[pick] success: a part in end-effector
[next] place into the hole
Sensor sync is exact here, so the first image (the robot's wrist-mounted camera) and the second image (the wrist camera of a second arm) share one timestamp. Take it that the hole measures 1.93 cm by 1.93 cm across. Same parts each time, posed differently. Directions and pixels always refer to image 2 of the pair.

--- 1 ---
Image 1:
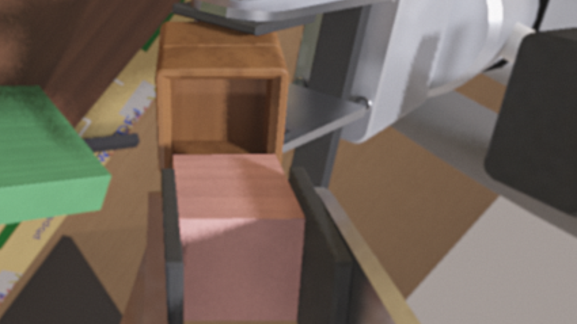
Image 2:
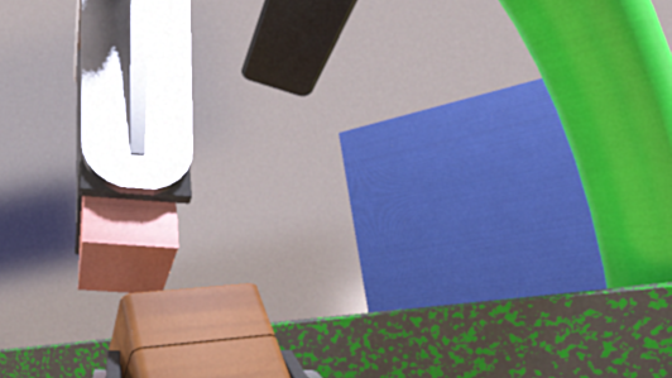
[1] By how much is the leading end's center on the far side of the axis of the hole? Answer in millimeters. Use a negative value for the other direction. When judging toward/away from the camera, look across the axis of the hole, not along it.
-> -2.4
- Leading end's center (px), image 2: (124,270)

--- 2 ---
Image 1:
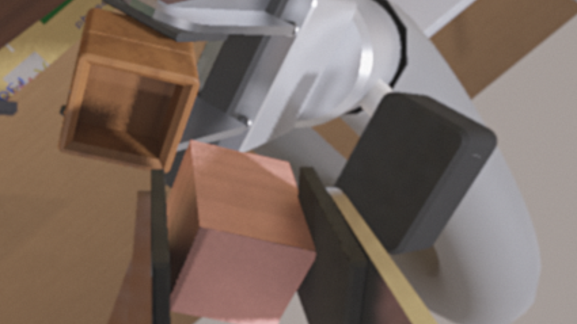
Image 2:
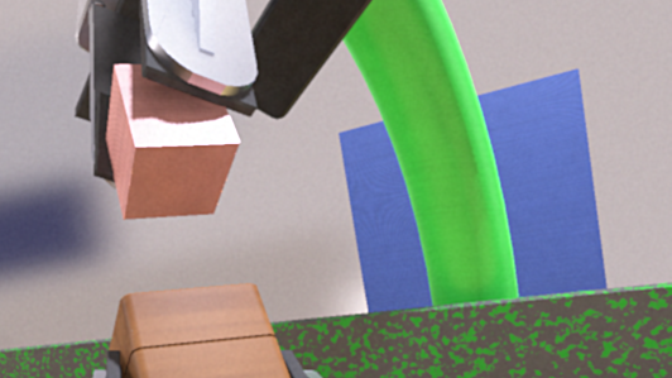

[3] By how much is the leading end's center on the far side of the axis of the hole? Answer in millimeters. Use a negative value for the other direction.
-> -17.0
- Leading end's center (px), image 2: (178,183)
